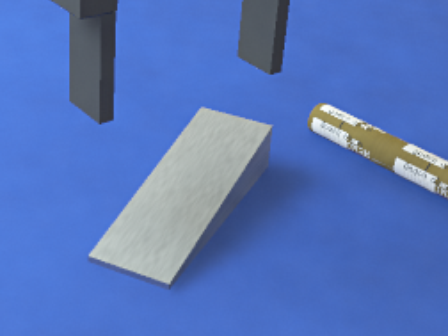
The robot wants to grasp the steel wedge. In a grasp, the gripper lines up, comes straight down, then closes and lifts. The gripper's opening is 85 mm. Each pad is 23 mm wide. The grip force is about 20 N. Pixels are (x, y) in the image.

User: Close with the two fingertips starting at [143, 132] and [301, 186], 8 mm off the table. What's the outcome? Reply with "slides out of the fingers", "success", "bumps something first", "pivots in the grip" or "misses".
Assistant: success
